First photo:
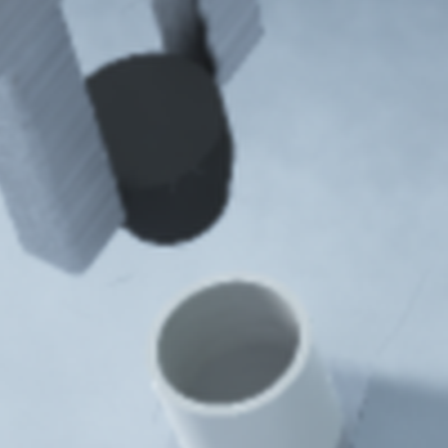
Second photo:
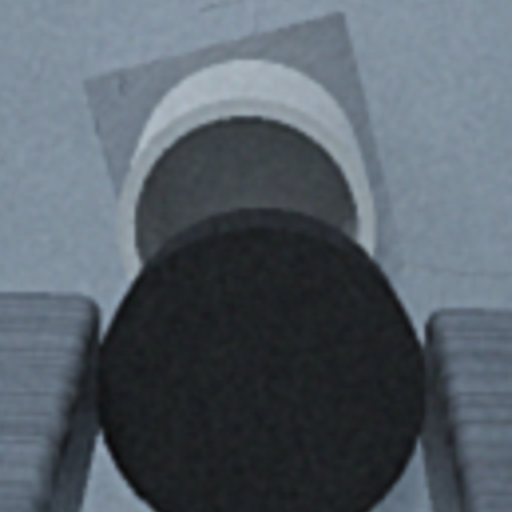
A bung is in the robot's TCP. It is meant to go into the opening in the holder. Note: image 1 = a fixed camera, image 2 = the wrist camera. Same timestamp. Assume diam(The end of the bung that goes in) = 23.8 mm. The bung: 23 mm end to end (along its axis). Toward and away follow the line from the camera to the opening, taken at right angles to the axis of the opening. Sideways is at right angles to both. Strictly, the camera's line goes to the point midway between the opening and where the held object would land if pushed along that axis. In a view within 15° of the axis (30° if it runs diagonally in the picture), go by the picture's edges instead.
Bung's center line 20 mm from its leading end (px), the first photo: [145, 129]
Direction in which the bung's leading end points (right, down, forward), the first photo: [-0.02, 0.56, 0.83]
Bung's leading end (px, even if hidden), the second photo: [262, 318]
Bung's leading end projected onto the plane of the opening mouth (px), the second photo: [263, 217]
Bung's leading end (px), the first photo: [173, 198]
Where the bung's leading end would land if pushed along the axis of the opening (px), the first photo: [227, 330]
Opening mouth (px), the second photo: [246, 230]
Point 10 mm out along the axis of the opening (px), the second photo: [245, 251]
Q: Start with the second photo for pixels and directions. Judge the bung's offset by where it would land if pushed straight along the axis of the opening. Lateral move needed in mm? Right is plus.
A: -1.9 mm
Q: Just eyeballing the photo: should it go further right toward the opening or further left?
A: It should go further left.
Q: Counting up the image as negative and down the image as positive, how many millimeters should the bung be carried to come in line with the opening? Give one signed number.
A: +1.4 mm
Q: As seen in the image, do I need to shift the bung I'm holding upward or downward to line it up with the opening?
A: downward
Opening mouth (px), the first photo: [228, 342]
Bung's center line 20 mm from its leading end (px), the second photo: [261, 385]
